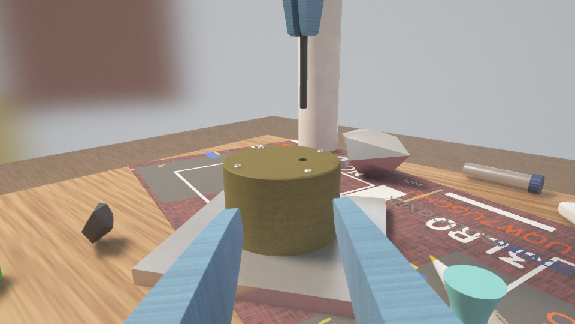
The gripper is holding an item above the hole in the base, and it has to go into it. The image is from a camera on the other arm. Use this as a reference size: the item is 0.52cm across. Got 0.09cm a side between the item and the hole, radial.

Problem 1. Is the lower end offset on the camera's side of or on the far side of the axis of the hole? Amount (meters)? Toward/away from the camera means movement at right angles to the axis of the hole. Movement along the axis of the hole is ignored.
Can't tell exactly from this view: probably between 0.007 m to the camera's side and 0.005 m to the far side. I'd look again from closer, or from another side.
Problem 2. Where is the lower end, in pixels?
(303, 108)
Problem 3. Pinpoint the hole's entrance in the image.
(303, 159)
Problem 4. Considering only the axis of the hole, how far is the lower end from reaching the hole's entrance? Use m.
0.038 m
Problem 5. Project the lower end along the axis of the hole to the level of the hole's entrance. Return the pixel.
(303, 159)
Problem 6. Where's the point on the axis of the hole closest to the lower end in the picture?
(303, 108)
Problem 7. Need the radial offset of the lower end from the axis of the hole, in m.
0.001
